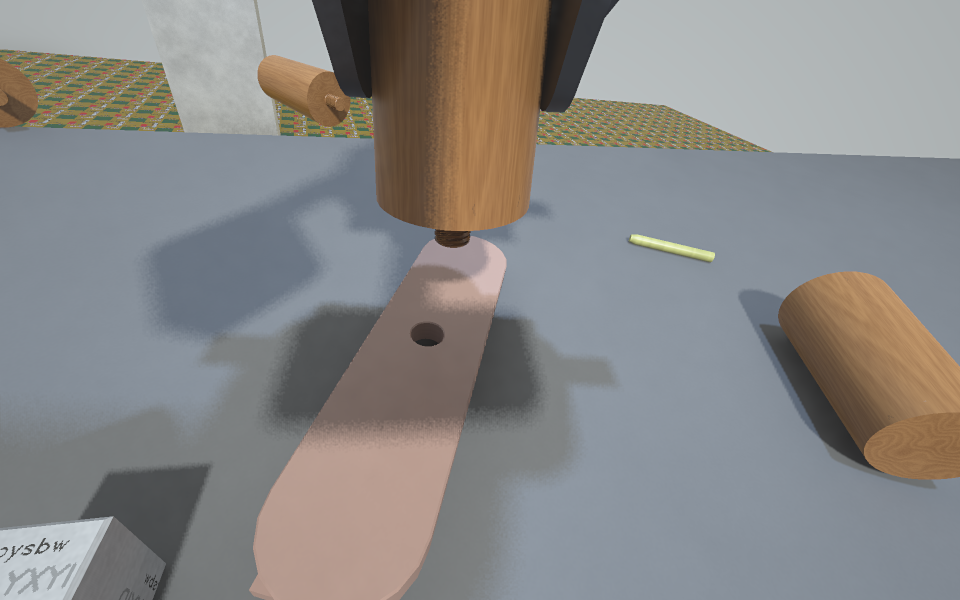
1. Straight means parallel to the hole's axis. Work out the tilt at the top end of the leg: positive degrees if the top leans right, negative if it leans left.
-4°
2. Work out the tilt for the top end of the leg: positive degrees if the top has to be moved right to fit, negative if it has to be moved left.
+4°
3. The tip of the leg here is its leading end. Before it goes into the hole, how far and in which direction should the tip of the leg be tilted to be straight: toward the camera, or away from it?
3° away from the camera
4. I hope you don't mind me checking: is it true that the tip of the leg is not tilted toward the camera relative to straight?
No
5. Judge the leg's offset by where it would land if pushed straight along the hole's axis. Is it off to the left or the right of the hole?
right
